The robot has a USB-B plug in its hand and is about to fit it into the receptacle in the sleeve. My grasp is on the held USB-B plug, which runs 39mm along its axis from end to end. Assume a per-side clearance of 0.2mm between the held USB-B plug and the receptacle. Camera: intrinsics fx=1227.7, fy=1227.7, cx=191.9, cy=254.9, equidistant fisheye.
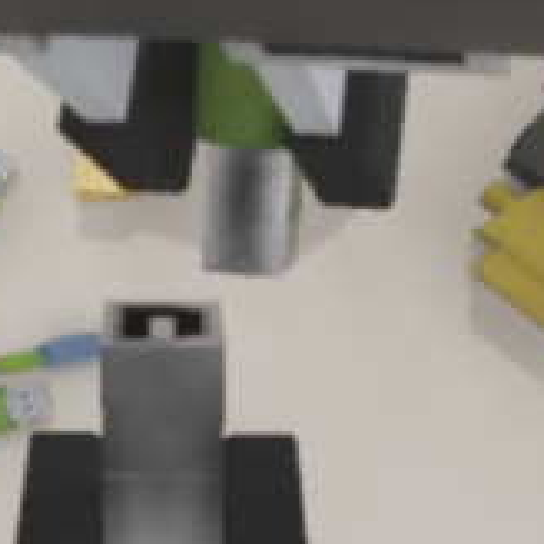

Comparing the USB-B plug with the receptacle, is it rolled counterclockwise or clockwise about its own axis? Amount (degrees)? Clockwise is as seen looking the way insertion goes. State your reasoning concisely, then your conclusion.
Across its tip, its midline runs from x=213, y=260 to x=289, y=270
Matched to the receptacle, that would run from x=212, y=263 to x=290, y=266
So it's rolled about 19° clockwise
Final answer: Clockwise, 19 degrees

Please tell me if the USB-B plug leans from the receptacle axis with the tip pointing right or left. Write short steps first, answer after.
Tip at x=251, y=265
10 mm back along its center line: x=258, y=159
If it were straight, that would be at x=253, y=159
The difference has a component of 5.1 px right
At about 11.08 px/mm, that's 5.1 / 11.08 = 0.5 mm
Its rear end leans asin(0.5 / 10) = 3° that way, so its tip points left
Final answer: Left

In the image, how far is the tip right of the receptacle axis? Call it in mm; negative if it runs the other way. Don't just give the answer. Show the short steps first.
Tip at x=251, y=265, receptacle at x=162, y=322
Gap along the axis ≈ 5.6 mm
Pushed straight in, it lands at x=250, y=321
Its miss has a component of 87.6 px right
Scale that way ≈ 10.68 px/mm
Offset = 87.6 / 10.68 = 8.2 mm
Final answer: +8.2

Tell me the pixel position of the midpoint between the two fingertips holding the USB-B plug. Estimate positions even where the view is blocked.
x=268, y=89

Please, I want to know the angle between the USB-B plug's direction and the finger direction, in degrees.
62 degrees

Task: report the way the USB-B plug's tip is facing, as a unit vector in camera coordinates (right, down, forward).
[-0.05, 0.96, 0.27]

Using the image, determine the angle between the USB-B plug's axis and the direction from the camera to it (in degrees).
74 degrees
